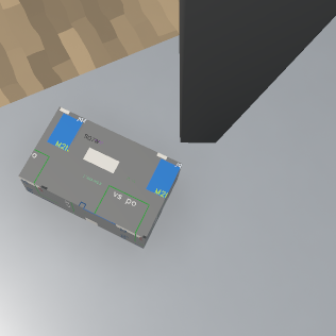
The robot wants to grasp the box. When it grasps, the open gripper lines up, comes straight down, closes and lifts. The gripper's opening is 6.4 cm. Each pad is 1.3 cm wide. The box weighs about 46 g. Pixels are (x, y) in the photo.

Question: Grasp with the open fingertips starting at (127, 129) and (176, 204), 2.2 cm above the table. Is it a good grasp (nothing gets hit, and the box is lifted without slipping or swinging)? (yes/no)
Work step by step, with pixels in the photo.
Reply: Way in: clear.
The fingers overlap it by 1.3 cm from their tips.
They meet a corner or a slope.
That's too steep for friction to hold.
Answer: no
